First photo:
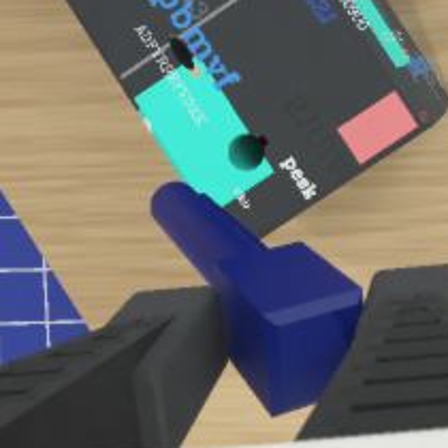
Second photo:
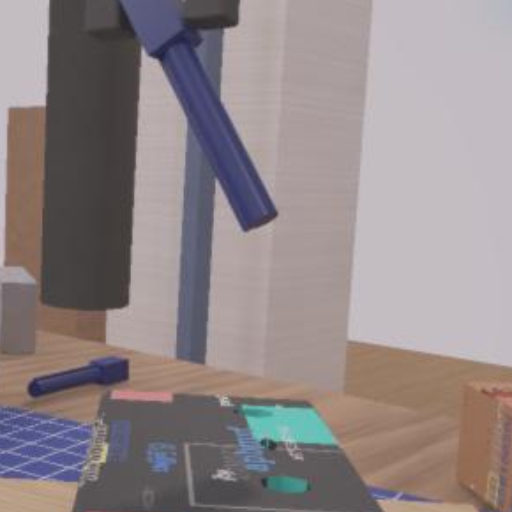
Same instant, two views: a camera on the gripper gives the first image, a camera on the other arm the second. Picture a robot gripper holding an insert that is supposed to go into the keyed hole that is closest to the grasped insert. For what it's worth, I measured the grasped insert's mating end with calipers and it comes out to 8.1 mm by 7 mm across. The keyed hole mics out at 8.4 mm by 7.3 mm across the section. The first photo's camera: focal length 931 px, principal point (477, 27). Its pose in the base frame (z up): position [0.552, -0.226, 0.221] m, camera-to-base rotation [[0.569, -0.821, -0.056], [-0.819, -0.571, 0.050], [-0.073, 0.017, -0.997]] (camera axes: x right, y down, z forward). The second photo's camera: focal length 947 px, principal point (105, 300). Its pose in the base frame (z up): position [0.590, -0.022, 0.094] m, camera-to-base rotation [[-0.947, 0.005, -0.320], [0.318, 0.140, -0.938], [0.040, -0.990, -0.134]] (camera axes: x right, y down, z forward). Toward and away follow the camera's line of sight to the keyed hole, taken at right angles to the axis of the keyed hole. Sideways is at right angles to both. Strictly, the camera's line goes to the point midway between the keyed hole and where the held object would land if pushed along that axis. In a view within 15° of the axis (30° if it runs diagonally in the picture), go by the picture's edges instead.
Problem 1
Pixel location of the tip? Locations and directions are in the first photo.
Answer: (174, 204)
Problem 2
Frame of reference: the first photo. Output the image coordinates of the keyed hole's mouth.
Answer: (246, 152)
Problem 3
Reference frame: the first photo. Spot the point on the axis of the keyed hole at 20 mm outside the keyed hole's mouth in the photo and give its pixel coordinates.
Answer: (208, 170)
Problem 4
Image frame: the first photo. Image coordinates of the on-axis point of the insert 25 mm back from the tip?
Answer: (217, 248)
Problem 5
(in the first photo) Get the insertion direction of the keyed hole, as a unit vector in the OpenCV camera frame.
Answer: [0.07, -0.02, 1.00]
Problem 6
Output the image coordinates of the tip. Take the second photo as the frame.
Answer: (263, 220)
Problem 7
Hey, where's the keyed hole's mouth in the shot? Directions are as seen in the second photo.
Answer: (256, 412)
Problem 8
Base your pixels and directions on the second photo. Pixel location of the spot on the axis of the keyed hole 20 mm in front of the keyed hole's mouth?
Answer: (262, 318)
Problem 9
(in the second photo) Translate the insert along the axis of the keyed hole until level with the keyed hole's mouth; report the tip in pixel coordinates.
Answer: (251, 409)
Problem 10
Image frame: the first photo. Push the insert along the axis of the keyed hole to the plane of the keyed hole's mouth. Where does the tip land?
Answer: (256, 161)
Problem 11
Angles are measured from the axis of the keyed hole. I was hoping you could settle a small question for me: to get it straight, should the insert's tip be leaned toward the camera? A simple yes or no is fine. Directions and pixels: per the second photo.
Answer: No
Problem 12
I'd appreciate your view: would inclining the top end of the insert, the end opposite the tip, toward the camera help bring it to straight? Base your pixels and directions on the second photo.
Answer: Yes
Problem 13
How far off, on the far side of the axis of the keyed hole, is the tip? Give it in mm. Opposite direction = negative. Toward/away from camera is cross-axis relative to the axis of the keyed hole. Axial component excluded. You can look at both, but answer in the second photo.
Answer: 3
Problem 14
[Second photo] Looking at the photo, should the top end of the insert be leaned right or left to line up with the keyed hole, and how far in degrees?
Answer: Right, 29°
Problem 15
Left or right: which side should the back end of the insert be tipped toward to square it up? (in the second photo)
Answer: Right
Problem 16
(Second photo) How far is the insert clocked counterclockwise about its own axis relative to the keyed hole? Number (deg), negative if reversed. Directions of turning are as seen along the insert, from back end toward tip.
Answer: -28
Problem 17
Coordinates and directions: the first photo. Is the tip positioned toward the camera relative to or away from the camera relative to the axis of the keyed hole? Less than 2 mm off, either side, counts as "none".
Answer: none
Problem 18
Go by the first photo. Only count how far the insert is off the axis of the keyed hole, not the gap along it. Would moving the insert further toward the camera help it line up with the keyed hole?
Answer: No
